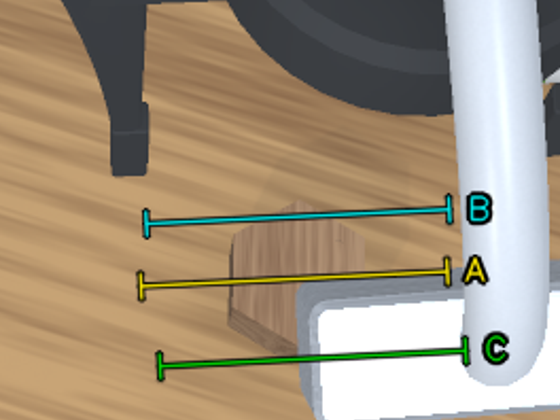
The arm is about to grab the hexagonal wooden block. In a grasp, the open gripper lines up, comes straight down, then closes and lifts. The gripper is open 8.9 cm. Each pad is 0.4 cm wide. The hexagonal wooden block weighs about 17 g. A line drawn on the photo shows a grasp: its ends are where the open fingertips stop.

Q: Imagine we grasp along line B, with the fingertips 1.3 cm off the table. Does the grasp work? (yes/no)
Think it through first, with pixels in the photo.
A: Open fingertips: (146, 223) and (449, 209)
Way in: clear.
The fingers overlap it by 0.9 cm from their tips.
They meet a corner or a slope.
That's too steep for friction to hold.
Answer: no
